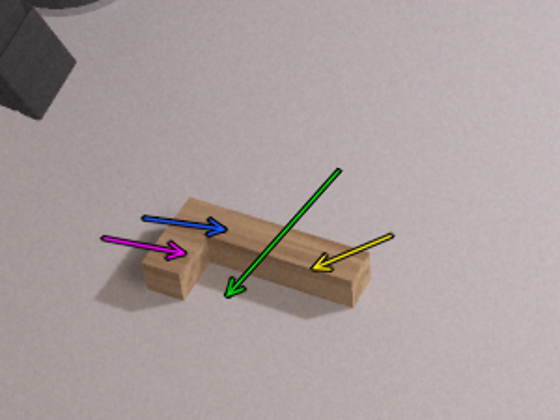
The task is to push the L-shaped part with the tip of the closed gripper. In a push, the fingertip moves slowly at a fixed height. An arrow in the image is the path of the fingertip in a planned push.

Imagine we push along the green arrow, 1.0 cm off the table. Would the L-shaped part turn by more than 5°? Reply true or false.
true
